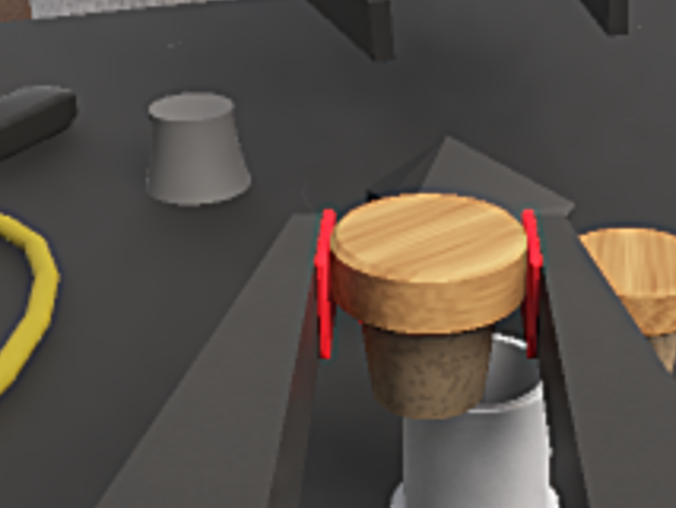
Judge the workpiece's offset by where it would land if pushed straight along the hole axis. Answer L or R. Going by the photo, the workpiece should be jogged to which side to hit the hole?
R
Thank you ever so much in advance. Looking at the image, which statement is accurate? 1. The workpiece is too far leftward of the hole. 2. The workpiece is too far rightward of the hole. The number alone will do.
1
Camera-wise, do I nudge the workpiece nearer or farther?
farther
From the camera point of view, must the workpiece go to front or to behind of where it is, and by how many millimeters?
To behind, 5.6 mm
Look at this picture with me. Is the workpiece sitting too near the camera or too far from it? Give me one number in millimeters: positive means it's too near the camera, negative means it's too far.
+5.6 mm
